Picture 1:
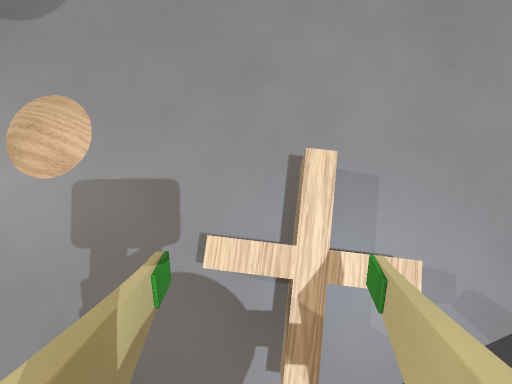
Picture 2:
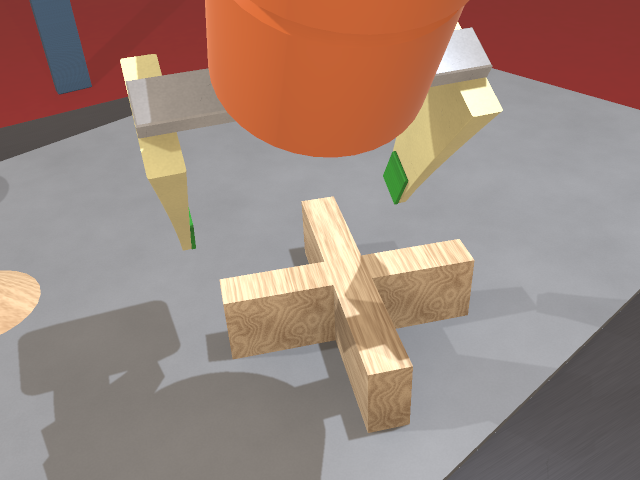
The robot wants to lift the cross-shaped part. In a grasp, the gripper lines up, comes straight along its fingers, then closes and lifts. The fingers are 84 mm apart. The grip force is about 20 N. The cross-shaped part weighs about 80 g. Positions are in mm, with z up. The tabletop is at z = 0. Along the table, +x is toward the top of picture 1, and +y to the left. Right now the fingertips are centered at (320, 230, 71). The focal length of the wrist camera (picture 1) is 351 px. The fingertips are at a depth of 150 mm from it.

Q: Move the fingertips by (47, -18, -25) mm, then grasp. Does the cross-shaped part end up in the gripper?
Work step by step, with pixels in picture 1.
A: Open fingertips: (221, 171) and (384, 173)
Their height above the table: 47 mm
Way in: clear.
Between the pads: nothing. They close 11 mm short of it.
Answer: No.

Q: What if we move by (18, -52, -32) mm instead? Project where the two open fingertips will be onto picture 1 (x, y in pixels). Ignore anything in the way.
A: (285, 228) and (448, 230)

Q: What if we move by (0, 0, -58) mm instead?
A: (197, 262) and (339, 265)
